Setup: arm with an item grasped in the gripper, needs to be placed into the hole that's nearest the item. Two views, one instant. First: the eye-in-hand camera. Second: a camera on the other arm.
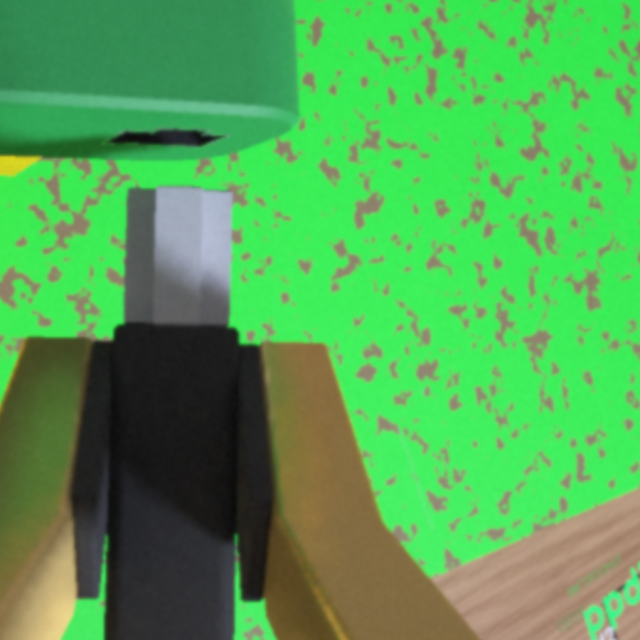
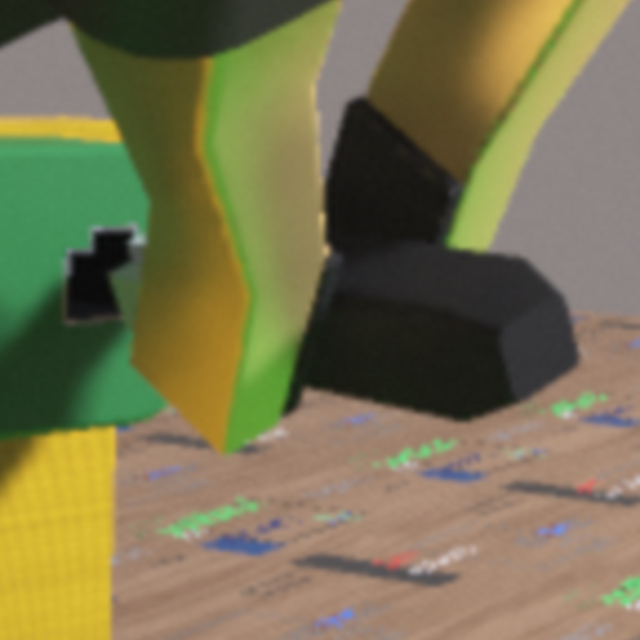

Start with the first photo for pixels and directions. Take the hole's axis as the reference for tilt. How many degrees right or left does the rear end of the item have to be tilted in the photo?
3° right.
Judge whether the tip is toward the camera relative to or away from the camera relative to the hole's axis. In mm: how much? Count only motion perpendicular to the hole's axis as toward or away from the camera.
Toward, 1 mm
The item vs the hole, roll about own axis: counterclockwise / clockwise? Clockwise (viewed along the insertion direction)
Counterclockwise
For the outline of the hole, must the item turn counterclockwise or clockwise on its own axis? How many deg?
Clockwise, 23°
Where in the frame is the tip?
(179, 192)
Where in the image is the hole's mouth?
(165, 139)
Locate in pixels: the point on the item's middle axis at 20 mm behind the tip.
(175, 370)
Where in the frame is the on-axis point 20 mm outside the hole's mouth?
(171, 314)
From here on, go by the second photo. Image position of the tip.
(158, 279)
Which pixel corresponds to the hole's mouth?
(112, 283)
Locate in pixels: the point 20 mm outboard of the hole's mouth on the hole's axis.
(236, 304)
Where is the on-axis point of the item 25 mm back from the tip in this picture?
(309, 306)
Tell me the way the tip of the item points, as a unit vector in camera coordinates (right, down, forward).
[-0.62, -0.14, 0.78]
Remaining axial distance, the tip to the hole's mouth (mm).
6 mm
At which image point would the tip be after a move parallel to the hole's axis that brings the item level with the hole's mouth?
(120, 273)
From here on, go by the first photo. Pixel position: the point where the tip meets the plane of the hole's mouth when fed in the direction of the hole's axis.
(177, 137)
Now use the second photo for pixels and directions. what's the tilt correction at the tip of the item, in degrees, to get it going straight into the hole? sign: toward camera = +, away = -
+4°
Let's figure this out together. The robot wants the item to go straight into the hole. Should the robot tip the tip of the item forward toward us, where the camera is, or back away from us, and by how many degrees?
Forward toward us, 4 degrees.
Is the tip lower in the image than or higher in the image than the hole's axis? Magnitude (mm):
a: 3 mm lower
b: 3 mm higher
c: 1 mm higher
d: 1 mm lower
c
